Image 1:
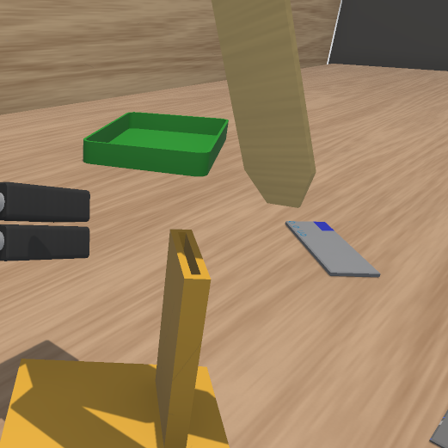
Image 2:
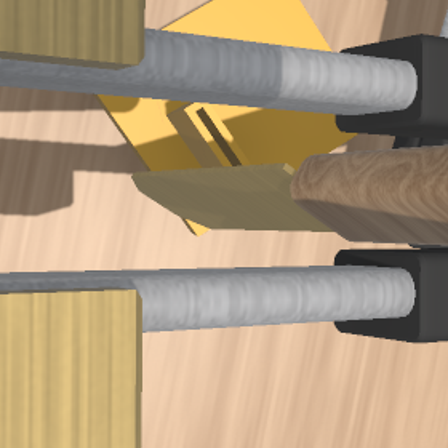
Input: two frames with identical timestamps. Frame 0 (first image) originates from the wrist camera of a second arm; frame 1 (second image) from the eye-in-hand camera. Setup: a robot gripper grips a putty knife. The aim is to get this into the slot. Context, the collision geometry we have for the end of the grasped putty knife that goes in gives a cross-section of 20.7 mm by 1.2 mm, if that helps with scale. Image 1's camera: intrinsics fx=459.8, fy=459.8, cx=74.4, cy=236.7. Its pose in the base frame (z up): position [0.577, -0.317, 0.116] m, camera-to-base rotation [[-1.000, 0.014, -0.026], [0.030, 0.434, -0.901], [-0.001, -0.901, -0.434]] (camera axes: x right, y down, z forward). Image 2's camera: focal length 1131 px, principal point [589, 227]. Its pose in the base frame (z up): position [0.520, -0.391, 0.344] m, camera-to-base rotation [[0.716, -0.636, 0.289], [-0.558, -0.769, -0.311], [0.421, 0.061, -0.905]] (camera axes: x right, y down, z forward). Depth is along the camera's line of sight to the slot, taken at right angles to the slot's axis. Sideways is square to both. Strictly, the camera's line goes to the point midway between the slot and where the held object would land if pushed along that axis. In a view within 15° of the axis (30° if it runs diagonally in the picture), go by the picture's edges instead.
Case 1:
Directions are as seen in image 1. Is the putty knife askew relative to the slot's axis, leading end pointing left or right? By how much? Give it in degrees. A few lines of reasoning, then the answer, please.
Leading end at [282, 205]
30 mm back along its center line: [258, 68]
If it were straight, that would be at [312, 62]
The difference has a component of 52.1 px left
At about 5.38 px/mm, that's 52.1 / 5.38 = 9.7 mm
Its rear end leans asin(9.7 / 30) = 19° that way, so its leading end points right
Final answer: right, 19 deg

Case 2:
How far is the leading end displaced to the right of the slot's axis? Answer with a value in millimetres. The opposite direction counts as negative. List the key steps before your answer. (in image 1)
Leading end at [282, 205], slot at [188, 251]
Gap along the axis ≈ 11.7 mm
Pushed straight in, it lands at [273, 251]
Its miss has a component of 83.6 px right
Scale that way ≈ 4.49 px/mm
Offset = 83.6 / 4.49 = 18.6 mm
Final answer: 18.6

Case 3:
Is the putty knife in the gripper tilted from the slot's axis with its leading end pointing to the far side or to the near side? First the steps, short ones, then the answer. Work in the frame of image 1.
If it were straight, the putty knife would be seen about 70° from end-on
It's seen about 73° from end-on
Its rear end leans 73 - 70 = 3° to the far side, so its leading end points to the near side
Final answer: near side

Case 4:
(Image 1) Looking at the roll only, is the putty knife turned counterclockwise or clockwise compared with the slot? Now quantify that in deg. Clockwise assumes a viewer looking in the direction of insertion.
counterclockwise, 23 deg
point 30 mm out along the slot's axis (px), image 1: [203, 122]
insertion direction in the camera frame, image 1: [0.00, 0.90, 0.43]
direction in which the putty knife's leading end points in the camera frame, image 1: [0.29, 0.92, 0.27]
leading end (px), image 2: [157, 201]
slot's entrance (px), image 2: [225, 148]
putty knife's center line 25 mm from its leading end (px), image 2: [208, 200]
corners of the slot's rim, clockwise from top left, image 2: [195, 111], [202, 107], [255, 184], [248, 189]
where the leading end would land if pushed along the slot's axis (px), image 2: [153, 199]

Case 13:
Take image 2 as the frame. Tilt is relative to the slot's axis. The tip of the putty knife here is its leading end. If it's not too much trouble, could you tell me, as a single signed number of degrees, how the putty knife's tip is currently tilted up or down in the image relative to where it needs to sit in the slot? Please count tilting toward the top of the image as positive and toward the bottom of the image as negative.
-2°

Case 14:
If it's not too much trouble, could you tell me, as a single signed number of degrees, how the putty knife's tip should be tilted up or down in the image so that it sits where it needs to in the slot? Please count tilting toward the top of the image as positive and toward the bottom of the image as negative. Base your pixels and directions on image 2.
+2°
